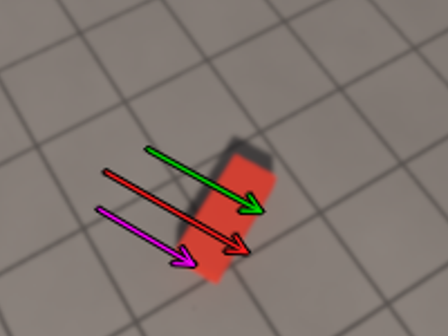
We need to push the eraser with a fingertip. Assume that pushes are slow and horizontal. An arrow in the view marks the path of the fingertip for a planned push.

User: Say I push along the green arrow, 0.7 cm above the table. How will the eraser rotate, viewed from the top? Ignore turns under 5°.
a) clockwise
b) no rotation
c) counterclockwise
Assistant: a
